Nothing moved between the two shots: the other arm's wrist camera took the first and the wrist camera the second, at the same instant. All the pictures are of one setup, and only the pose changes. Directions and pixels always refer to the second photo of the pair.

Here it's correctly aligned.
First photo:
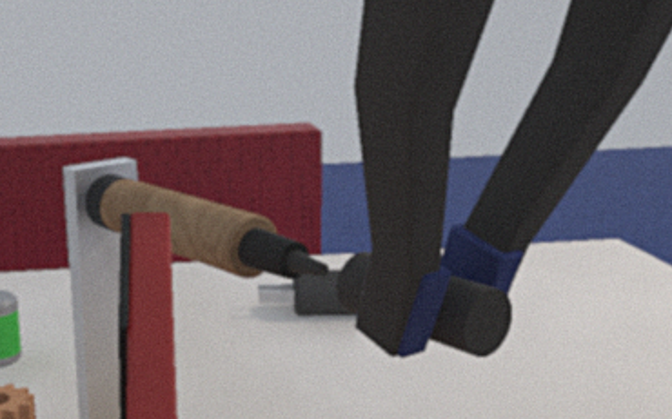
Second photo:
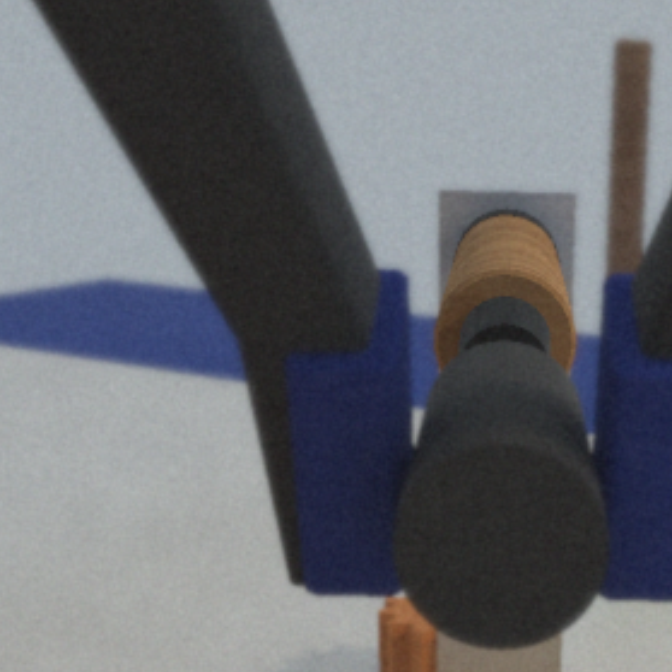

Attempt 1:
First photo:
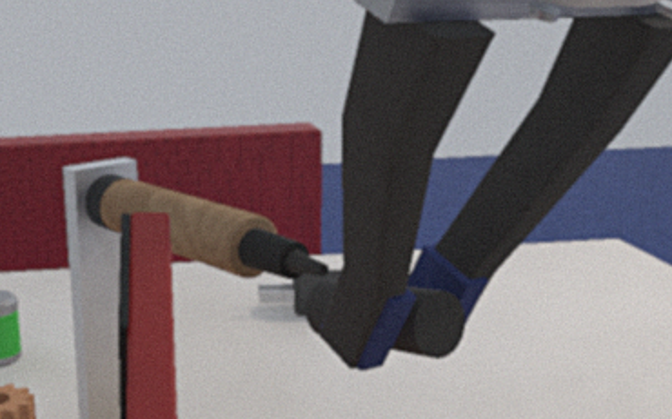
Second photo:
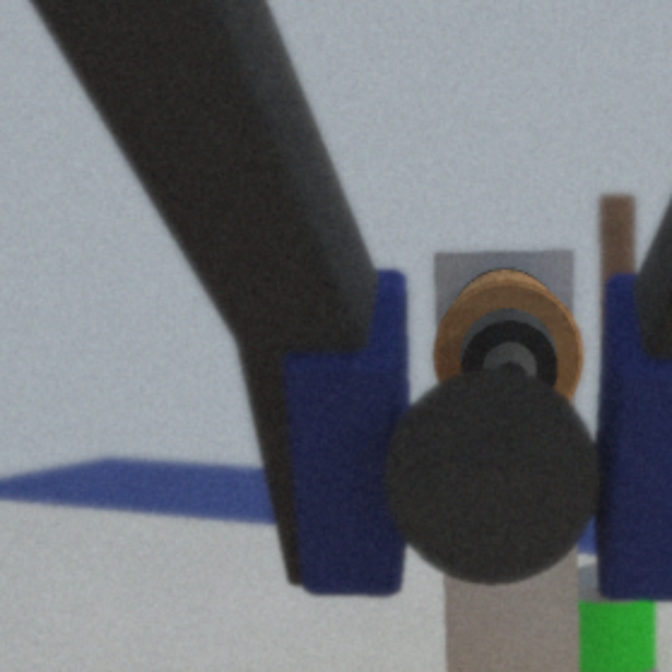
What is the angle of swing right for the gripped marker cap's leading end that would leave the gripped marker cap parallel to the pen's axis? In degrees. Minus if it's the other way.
-3
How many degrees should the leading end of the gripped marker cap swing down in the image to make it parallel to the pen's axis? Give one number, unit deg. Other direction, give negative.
-9
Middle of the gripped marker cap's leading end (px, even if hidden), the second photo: [516, 479]
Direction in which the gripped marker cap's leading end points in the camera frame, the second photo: [0.03, -0.04, 1.00]

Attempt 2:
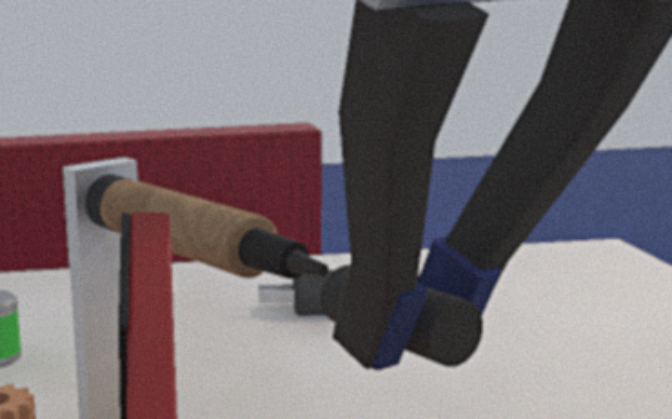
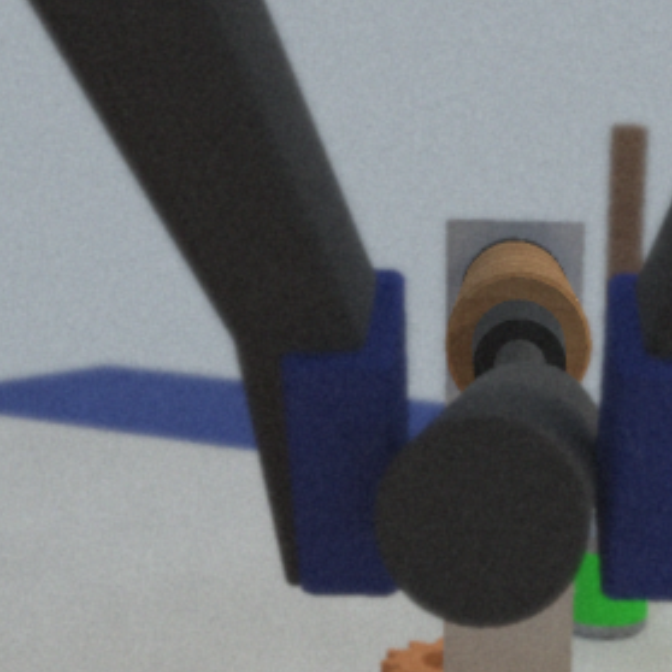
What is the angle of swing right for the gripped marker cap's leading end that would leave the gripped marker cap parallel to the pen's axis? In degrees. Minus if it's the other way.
-5
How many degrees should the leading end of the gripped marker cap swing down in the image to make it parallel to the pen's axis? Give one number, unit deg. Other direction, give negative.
-2
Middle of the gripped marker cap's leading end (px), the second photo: [526, 439]
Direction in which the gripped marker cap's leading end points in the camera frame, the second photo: [0.08, -0.22, 0.97]

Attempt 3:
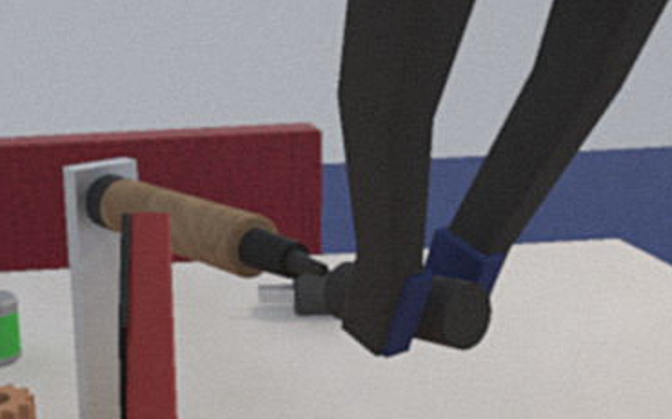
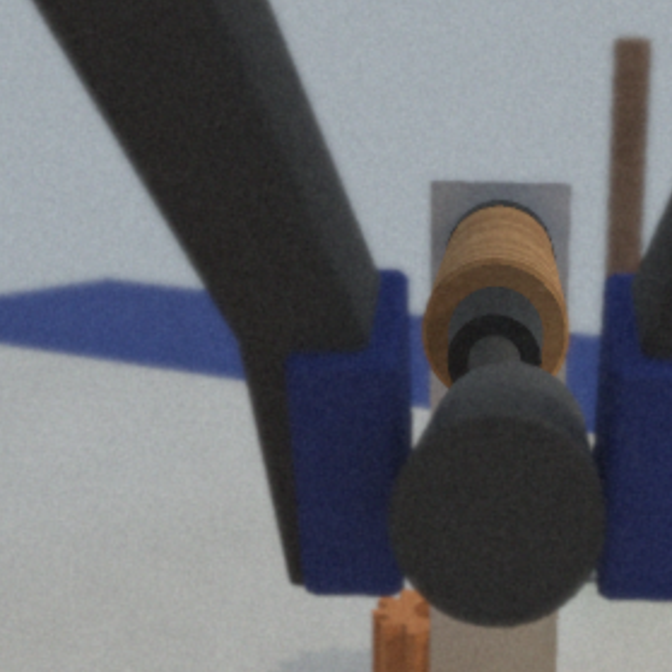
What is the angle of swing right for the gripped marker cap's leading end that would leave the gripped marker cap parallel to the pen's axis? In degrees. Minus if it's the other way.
-1
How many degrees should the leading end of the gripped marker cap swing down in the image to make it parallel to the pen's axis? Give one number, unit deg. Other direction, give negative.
-6
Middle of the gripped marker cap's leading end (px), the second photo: [509, 439]
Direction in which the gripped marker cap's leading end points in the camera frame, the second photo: [0.00, -0.21, 0.98]
